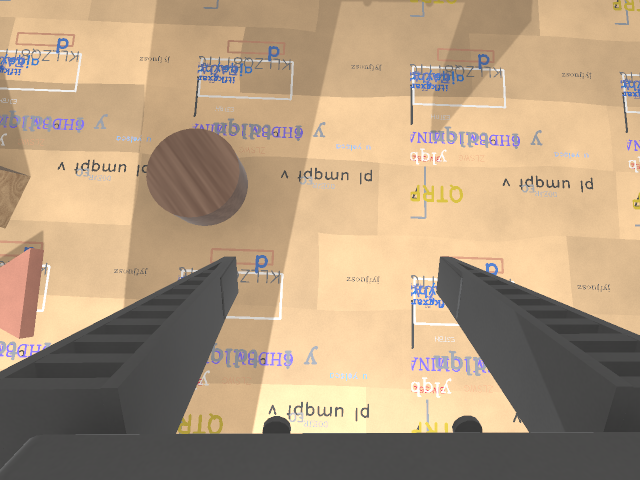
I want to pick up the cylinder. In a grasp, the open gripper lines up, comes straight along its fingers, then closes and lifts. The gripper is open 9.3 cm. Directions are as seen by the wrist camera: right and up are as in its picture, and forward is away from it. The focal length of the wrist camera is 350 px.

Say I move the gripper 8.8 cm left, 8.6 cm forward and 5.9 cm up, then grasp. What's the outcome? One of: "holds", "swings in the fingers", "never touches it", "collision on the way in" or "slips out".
holds
